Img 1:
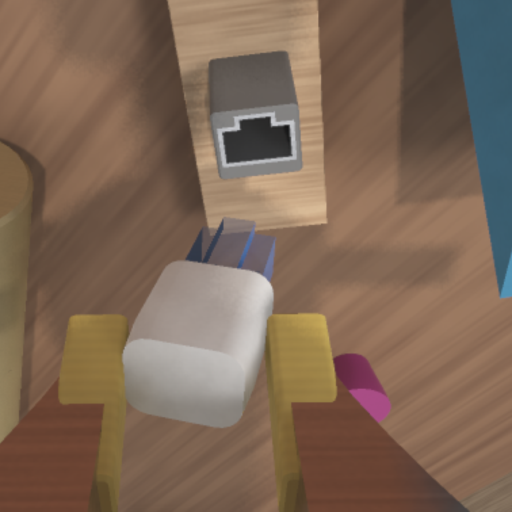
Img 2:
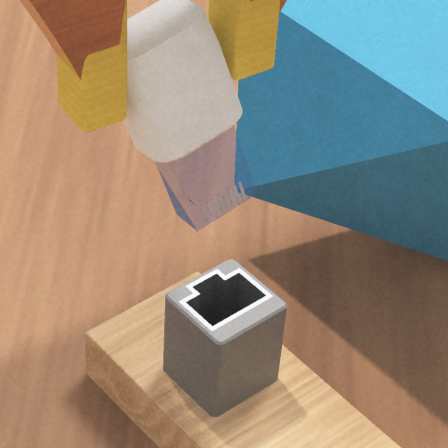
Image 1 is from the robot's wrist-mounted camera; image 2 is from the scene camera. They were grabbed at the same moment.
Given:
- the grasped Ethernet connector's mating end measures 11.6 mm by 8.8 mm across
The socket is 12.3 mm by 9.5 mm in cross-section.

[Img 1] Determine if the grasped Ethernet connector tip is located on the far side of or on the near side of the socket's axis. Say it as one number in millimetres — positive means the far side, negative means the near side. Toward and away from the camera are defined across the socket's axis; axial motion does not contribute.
1.6

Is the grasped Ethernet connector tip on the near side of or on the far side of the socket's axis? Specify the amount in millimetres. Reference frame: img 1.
Far side, 1.6 mm

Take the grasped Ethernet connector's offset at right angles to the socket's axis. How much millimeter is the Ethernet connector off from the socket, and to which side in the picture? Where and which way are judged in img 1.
4.8 mm to the left

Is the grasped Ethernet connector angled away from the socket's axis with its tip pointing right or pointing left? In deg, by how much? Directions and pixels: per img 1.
Right, 13°

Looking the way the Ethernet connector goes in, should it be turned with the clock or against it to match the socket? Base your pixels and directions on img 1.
Against it

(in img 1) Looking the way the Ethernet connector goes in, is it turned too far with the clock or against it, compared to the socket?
With it

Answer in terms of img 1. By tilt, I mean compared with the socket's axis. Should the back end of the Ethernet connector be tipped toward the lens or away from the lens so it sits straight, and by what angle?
Away from the lens, 16°

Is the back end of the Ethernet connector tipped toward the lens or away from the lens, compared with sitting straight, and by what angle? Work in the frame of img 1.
Toward the lens, 16°
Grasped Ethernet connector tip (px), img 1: (238, 249)
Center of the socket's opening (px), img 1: (257, 144)
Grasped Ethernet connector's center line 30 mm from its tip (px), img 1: (189, 366)
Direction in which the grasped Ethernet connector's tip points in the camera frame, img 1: [0.23, -0.41, 0.88]
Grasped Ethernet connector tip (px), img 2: (217, 204)
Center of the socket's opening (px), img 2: (226, 299)
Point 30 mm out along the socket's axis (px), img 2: (236, 165)
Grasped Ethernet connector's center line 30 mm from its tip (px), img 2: (157, 47)
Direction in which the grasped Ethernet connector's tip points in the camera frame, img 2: [0.36, 0.74, 0.57]
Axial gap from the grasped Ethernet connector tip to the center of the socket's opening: 25.4 mm
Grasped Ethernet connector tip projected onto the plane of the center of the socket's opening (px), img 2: (209, 315)
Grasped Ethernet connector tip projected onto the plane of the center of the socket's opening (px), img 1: (232, 153)
